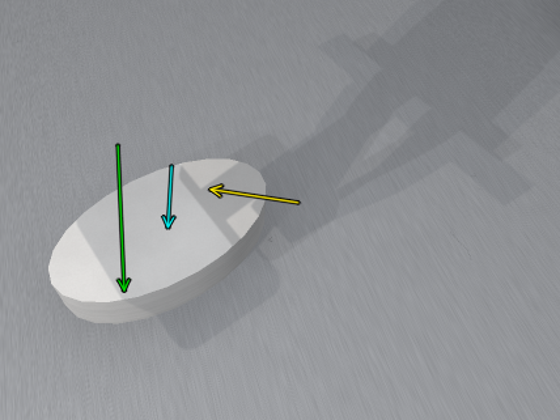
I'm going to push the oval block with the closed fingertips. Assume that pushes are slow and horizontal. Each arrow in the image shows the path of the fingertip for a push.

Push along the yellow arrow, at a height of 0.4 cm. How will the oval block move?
It slides, and turns counterclockwise by about 25° (seen from above).
